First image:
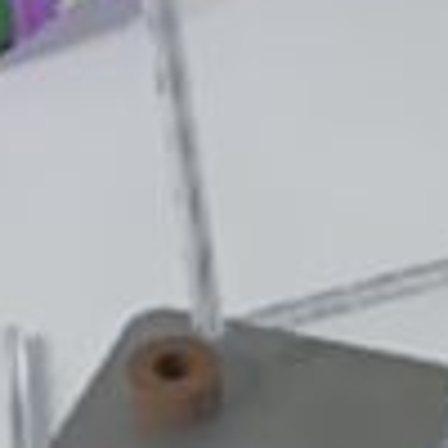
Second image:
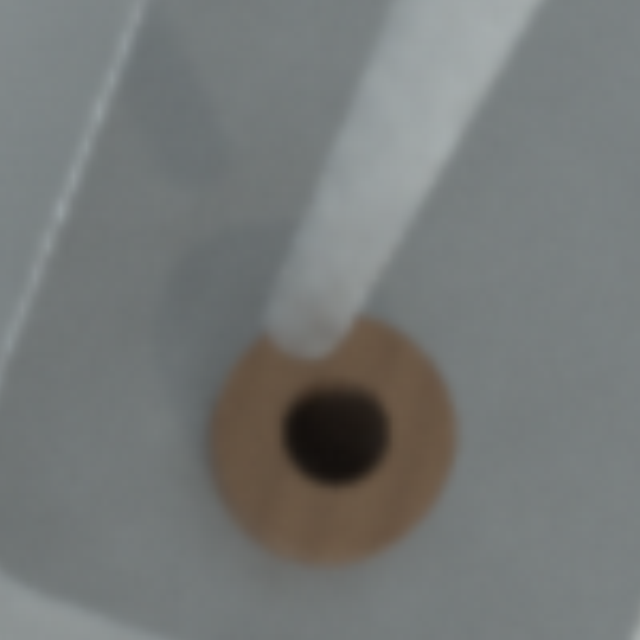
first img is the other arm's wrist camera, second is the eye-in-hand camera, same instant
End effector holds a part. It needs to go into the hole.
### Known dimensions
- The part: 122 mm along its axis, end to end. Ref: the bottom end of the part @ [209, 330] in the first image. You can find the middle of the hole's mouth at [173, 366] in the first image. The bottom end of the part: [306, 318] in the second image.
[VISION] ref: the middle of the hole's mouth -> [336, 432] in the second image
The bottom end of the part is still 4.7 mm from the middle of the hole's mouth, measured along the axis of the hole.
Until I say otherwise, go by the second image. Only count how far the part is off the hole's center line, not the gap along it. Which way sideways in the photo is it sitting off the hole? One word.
left
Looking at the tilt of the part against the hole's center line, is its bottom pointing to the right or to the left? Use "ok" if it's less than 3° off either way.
ok
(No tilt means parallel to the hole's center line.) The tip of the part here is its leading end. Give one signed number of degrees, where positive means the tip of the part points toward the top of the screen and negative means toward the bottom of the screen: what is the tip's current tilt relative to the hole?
2
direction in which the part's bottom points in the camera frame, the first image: [0.05, 0.71, 0.70]
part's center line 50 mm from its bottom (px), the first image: [164, 19]
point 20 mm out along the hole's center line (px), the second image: [373, 377]
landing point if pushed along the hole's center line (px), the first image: [212, 355]
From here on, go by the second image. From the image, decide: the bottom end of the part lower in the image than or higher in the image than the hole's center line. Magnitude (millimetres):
higher, 5.7 mm
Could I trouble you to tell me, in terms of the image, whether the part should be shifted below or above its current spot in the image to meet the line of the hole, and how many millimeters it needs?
Below, 5.7 mm
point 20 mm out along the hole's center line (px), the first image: [160, 256]
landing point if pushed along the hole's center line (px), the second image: [299, 332]
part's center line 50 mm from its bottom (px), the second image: [383, 162]
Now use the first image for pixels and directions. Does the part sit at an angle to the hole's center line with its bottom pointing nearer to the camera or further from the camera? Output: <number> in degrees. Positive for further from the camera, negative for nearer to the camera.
-1
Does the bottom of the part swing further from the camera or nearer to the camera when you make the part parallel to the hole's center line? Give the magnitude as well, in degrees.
further, 1°
